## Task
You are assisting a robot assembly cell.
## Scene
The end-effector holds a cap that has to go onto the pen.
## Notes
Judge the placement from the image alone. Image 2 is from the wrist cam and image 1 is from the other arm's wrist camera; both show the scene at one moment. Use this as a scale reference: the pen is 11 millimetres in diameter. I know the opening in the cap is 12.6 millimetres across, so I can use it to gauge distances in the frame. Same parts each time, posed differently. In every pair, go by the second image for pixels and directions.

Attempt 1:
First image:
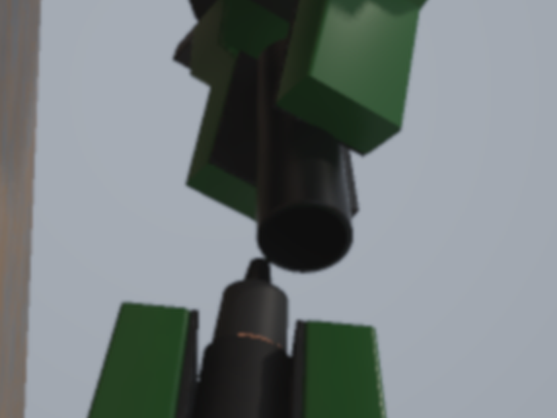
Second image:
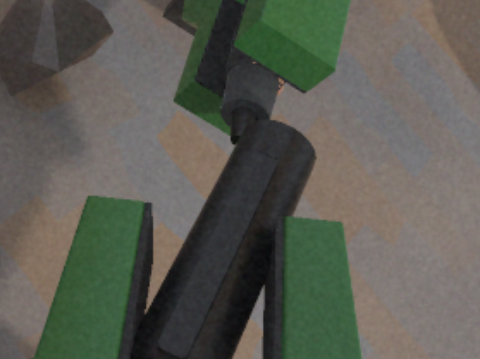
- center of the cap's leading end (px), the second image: (279, 146)
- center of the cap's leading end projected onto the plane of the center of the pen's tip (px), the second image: (280, 140)
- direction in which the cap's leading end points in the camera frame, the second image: [0.42, -0.61, 0.67]

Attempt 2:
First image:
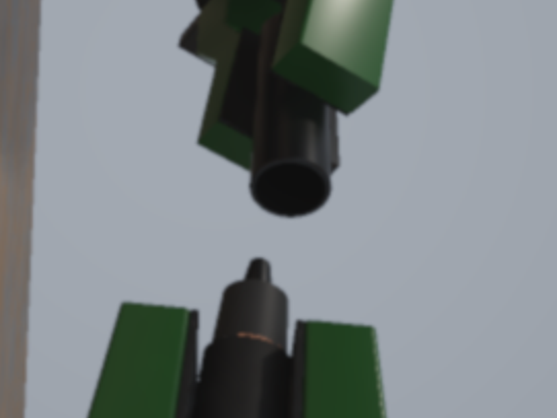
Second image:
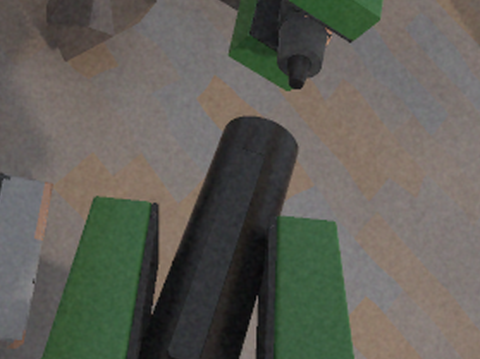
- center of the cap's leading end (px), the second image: (260, 141)
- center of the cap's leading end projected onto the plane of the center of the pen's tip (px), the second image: (275, 57)
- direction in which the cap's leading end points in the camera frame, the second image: [0.32, -0.64, 0.70]

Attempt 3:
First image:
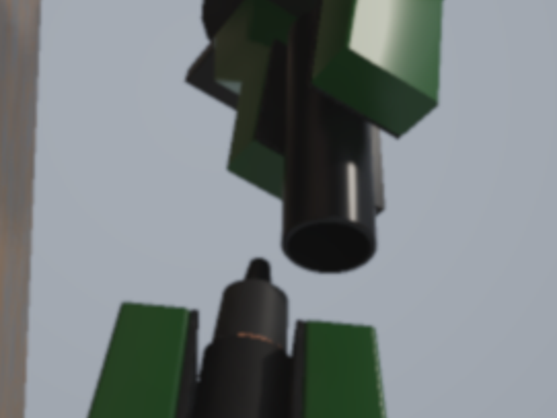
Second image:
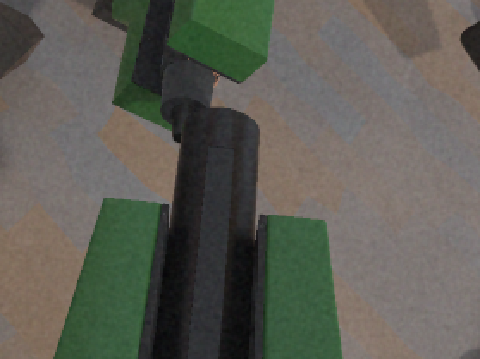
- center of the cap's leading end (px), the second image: (221, 129)
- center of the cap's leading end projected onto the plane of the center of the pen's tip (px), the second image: (222, 119)
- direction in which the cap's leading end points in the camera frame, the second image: [0.10, -0.74, 0.66]

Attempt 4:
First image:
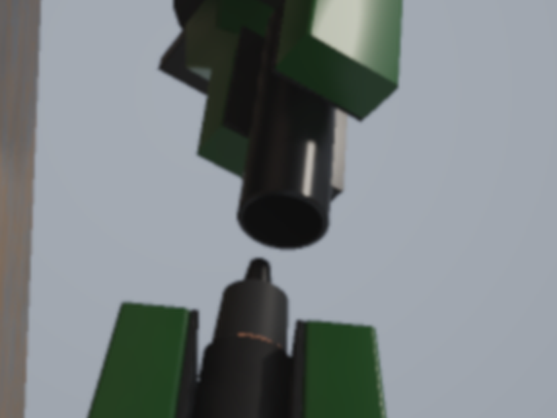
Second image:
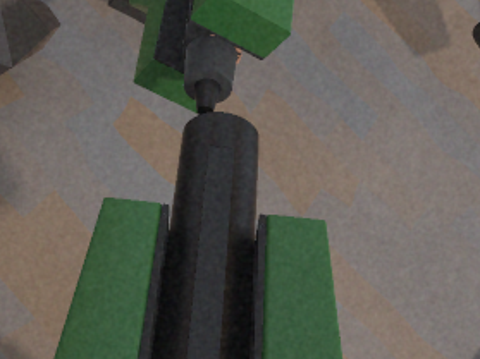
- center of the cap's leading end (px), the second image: (220, 136)
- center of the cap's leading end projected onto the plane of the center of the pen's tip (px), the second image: (223, 109)
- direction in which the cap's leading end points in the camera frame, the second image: [0.10, -0.67, 0.74]

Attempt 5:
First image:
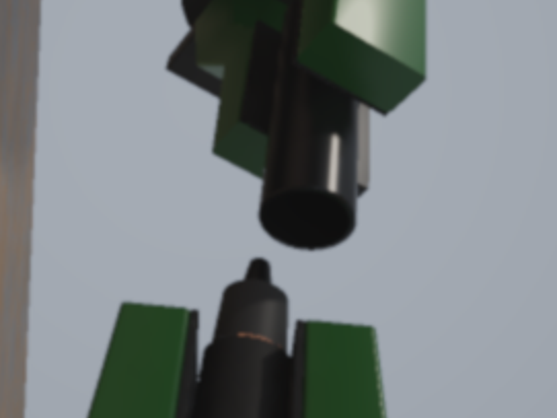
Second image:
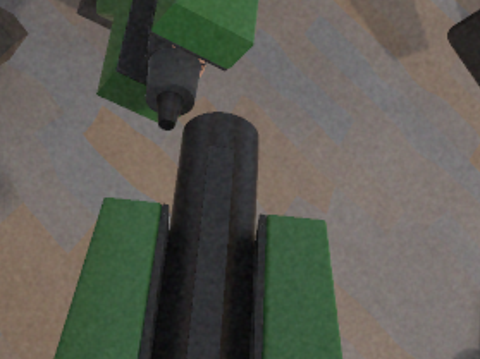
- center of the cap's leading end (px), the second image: (220, 136)
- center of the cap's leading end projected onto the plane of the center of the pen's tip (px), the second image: (221, 126)
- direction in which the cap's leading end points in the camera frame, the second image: [0.10, -0.67, 0.74]

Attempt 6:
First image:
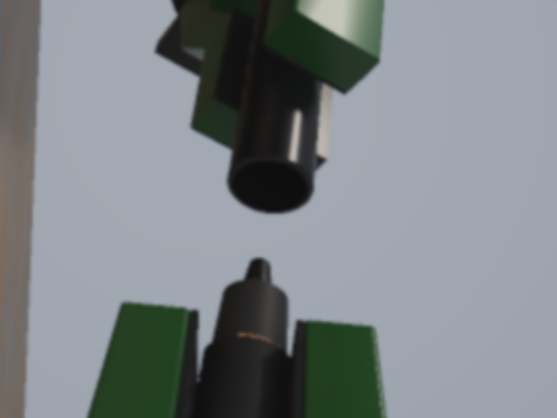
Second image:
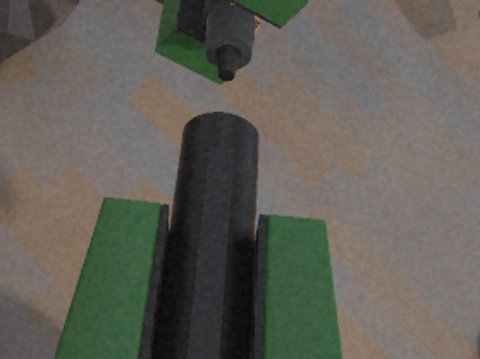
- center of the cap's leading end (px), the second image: (220, 136)
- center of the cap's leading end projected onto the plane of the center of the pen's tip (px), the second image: (226, 75)
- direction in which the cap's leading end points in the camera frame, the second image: [0.10, -0.67, 0.74]
